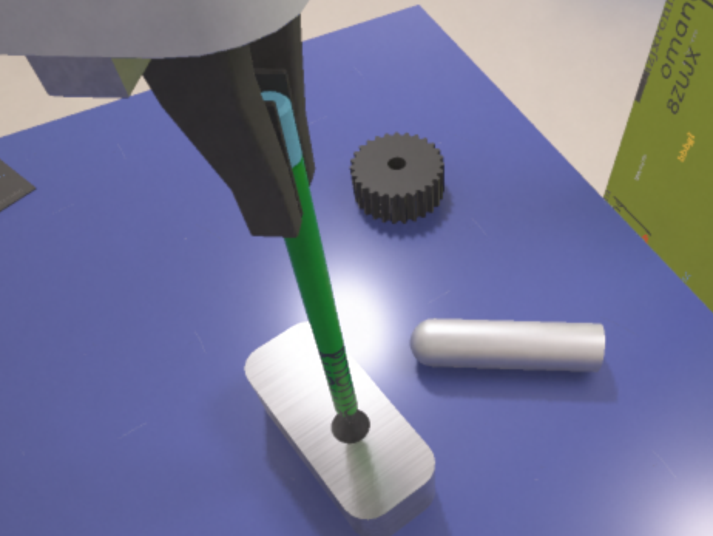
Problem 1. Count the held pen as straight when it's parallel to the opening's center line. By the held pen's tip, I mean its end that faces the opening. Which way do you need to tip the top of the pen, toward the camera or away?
toward
